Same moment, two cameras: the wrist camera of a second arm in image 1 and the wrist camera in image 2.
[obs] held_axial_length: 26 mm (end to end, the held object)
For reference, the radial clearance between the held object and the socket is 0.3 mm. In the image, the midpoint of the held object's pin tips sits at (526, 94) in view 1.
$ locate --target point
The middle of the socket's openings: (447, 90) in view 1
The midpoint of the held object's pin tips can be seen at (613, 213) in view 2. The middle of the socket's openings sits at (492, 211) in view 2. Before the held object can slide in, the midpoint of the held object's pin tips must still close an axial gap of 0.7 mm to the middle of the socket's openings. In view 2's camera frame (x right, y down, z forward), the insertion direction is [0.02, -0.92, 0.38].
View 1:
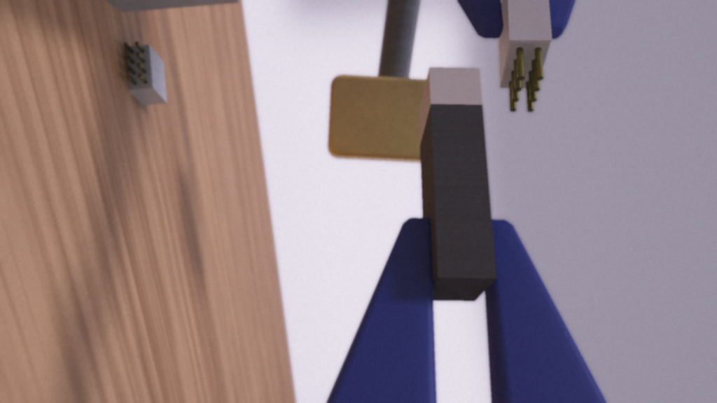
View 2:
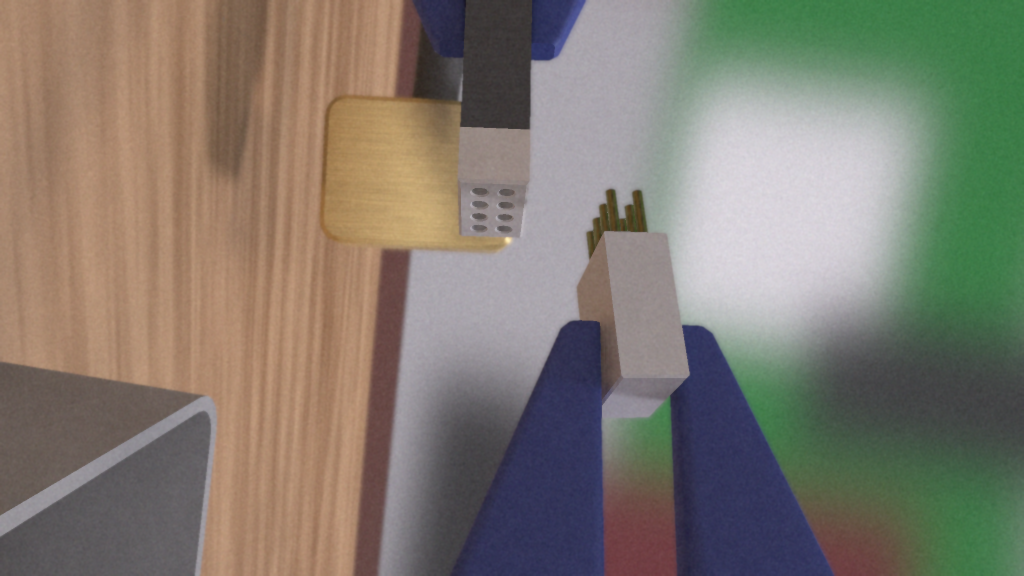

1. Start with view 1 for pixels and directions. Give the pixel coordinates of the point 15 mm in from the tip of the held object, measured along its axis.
(522, 36)
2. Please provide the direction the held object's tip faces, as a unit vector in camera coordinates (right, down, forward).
[-0.08, 0.90, -0.44]
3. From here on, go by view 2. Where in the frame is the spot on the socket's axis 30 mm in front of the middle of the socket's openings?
(485, 431)
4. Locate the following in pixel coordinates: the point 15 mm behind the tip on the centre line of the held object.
(626, 315)
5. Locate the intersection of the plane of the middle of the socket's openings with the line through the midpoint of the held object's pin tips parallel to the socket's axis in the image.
(612, 208)
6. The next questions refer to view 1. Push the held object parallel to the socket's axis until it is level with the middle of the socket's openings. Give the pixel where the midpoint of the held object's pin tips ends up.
(526, 98)
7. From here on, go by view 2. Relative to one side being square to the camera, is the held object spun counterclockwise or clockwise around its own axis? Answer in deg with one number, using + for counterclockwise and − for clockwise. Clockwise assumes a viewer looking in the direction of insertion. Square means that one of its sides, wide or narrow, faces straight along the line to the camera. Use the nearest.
-19
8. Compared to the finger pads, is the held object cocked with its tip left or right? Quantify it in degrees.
5° left
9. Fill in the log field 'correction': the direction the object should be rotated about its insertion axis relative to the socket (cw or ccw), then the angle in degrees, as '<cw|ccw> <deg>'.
ccw 6
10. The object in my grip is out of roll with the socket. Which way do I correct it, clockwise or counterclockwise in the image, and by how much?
Counterclockwise, by 6°.
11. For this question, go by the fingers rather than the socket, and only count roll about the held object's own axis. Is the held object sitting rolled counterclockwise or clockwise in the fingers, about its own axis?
clockwise
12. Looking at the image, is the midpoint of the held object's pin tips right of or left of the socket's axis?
right
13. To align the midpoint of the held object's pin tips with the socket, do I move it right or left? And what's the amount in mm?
16.2 mm left
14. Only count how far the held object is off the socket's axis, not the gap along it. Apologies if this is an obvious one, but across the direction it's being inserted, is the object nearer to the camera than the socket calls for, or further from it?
nearer
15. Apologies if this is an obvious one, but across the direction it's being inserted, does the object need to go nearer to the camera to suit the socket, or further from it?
further
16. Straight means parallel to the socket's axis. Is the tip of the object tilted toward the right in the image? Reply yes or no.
no
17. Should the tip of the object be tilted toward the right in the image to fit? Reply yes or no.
yes
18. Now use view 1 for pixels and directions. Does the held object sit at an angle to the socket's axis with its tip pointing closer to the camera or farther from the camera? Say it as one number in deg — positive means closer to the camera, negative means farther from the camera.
5
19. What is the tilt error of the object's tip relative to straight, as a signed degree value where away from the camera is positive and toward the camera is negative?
-5°
